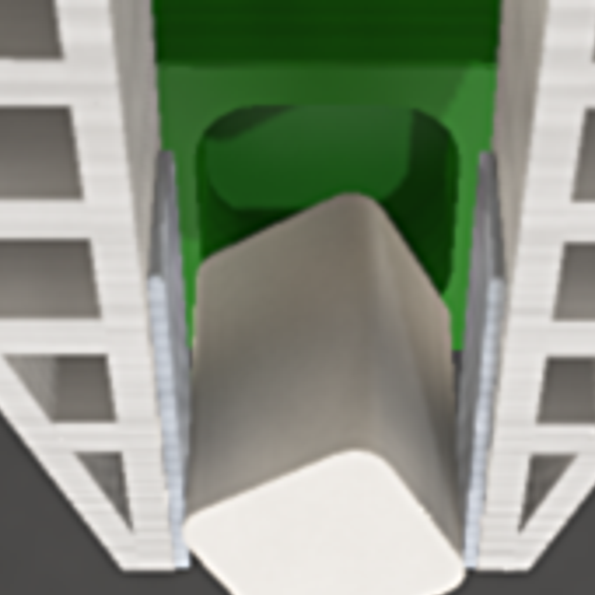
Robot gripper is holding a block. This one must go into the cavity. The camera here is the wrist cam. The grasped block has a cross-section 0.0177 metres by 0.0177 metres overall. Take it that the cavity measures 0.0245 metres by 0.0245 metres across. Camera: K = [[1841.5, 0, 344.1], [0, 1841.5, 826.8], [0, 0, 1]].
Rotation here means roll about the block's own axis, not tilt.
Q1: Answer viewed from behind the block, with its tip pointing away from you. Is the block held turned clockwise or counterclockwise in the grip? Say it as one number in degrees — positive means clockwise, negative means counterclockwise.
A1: -30

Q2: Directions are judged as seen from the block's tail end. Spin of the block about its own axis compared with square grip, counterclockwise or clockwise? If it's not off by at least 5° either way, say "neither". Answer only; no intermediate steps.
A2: counterclockwise

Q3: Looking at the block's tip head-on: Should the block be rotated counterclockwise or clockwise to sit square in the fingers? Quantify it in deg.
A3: counterclockwise, 30°

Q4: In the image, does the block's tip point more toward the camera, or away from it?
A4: away

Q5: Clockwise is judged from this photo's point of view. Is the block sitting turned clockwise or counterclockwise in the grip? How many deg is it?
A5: counterclockwise, 30°
